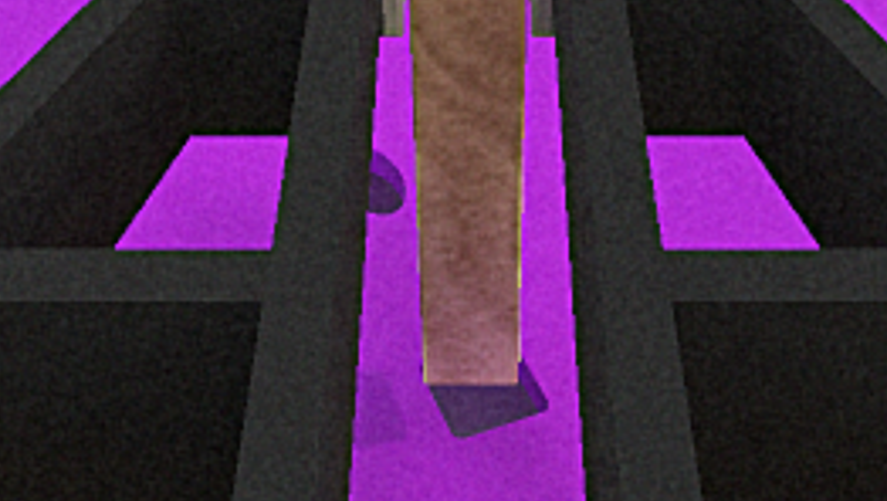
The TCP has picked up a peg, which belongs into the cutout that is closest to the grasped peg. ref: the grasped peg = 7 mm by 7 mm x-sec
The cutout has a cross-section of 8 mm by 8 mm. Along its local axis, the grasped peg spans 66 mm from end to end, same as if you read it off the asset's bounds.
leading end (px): [470, 343]
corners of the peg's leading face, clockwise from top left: [425, 303], [516, 303], [518, 384], [423, 384]
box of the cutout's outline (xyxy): [416, 335, 553, 441]
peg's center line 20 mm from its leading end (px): [469, 166]
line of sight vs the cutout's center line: 43 deg
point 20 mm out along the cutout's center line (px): [489, 183]
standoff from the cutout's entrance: 5.0 mm
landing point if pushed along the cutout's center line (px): [469, 391]
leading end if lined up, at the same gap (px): [485, 338]
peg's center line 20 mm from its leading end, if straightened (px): [475, 131]
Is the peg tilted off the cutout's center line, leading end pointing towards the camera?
no
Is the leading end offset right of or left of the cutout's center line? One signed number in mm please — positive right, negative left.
-1.1
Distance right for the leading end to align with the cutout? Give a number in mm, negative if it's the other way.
+1.1
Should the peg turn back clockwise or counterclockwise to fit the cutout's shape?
counterclockwise
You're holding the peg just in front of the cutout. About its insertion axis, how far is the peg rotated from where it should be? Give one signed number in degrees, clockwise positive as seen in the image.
+23°
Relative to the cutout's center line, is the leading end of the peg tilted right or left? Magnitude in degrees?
1 deg right
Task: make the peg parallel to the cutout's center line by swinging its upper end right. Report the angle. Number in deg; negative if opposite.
+1
